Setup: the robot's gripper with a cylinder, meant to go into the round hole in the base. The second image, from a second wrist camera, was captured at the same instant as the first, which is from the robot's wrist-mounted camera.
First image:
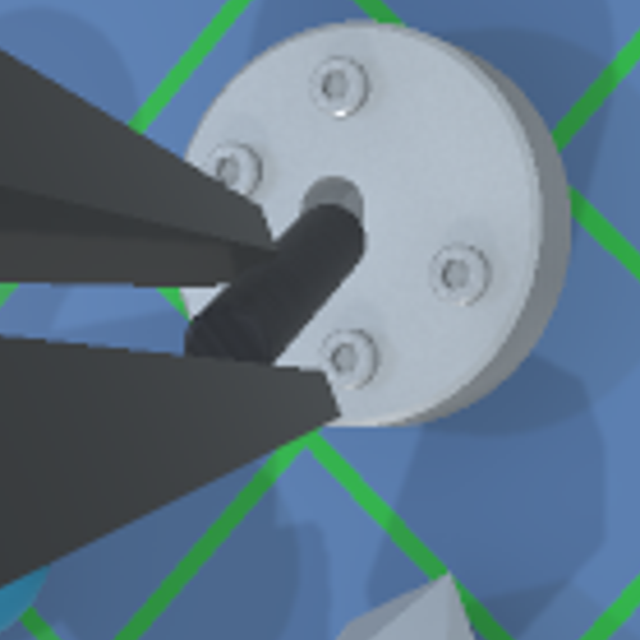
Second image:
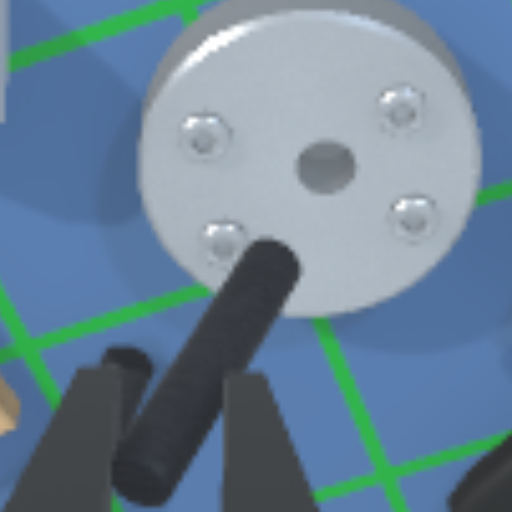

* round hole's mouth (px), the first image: (332, 211)
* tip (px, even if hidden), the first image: (331, 238)
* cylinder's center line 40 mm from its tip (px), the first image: (235, 340)
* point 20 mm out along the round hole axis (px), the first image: (249, 195)
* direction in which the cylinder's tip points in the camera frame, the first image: [0.07, -0.25, 0.97]
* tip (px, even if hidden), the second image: (274, 261)
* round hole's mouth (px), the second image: (326, 167)
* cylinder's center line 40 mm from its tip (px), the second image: (149, 464)
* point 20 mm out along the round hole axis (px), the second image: (333, 246)
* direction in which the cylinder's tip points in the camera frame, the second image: [0.31, -0.57, 0.76]
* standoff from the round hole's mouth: 15.8 mm
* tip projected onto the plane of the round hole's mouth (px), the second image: (272, 199)
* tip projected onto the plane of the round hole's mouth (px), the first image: (392, 249)
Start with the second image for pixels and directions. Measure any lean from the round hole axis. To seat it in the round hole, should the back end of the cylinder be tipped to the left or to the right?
right
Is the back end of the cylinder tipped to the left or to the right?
left
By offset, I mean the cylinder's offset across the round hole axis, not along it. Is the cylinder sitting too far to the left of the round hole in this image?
Yes
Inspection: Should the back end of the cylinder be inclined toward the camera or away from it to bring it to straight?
The back end should be inclined 3° toward the camera.
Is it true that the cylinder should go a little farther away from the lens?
No
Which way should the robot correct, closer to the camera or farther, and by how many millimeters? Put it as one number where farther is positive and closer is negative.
-4.2 mm
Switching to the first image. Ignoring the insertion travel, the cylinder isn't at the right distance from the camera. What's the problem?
It's too close to the camera.
